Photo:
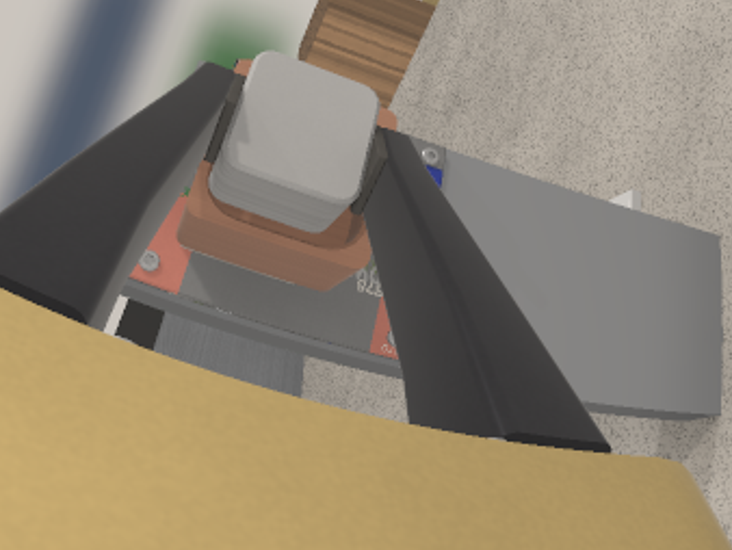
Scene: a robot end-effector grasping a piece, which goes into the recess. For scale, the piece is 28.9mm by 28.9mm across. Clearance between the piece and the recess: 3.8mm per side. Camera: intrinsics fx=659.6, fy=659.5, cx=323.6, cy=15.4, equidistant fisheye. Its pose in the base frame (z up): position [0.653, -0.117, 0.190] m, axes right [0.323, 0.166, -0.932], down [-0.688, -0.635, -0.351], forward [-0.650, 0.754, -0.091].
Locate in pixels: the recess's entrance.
(299,159)
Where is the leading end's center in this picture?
(281,162)
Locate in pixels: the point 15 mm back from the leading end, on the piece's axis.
(298,136)
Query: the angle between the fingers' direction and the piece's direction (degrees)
49.8
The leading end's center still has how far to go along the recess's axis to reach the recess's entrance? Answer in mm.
0 mm
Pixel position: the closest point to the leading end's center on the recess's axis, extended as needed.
(300,159)
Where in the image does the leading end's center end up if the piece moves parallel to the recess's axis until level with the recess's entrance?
(281,163)
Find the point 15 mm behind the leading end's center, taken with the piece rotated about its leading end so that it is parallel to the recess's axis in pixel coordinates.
(298,136)
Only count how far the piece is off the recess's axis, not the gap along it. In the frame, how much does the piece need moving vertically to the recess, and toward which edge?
1 mm, toward the top edge
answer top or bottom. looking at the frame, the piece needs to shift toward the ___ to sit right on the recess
top
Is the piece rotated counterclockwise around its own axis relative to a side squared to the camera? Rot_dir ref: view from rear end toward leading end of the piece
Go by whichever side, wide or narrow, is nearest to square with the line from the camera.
yes
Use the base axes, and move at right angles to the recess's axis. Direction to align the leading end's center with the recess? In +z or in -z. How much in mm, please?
4 mm -z
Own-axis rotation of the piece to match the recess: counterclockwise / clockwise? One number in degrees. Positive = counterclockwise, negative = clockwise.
0.7
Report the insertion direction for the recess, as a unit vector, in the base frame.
[-0.98, 0.19, 0.00]
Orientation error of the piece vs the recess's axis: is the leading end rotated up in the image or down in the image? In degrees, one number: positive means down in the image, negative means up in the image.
0.4
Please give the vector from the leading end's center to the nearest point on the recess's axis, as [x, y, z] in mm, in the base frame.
[0.4, 2.3, -3.9]
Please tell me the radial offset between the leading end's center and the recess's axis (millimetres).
5
